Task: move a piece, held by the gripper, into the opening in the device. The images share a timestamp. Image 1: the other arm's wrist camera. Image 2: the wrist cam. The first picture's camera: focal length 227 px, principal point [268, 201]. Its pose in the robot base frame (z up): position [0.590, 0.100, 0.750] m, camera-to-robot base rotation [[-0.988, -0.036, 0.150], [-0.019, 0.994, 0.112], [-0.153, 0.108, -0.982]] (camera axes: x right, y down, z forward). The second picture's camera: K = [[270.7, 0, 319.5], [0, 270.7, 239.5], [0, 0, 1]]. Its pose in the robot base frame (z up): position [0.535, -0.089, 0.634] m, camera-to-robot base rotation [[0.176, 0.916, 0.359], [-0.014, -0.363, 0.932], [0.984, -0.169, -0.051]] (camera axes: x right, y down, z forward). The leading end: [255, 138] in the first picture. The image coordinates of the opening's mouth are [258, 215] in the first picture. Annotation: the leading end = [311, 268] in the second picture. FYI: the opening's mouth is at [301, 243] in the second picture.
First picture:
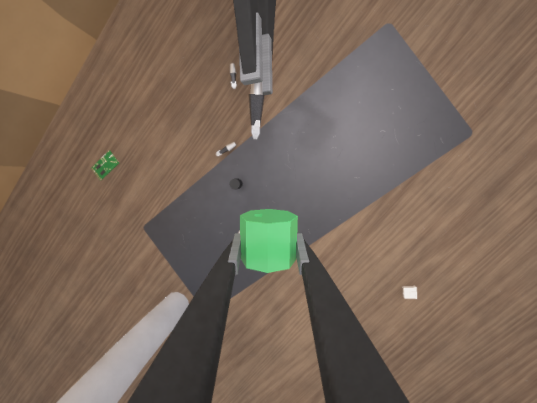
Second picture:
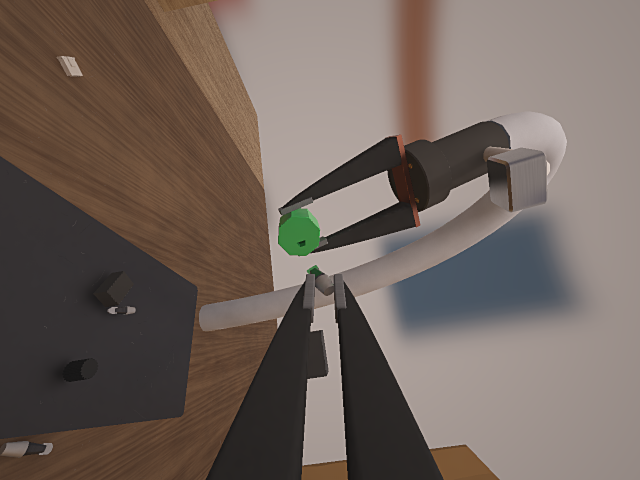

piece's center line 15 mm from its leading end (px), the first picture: [255, 111]
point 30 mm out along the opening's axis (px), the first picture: [258, 168]
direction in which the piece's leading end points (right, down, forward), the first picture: [-0.06, 0.91, 0.41]
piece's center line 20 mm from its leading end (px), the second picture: [319, 278]
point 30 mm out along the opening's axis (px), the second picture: [303, 258]
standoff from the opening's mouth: 47.9 mm
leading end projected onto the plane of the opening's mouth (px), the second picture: [307, 243]
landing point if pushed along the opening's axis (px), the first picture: [255, 217]

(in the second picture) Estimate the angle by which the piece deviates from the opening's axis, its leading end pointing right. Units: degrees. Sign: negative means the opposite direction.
-12

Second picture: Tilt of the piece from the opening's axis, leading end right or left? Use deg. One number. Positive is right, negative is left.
-12

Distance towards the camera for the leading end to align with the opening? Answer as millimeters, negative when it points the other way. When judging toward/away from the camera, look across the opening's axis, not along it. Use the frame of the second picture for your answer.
+0.5

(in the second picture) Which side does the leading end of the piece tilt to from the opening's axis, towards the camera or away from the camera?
away

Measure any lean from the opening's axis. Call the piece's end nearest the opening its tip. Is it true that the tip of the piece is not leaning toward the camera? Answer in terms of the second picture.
Yes
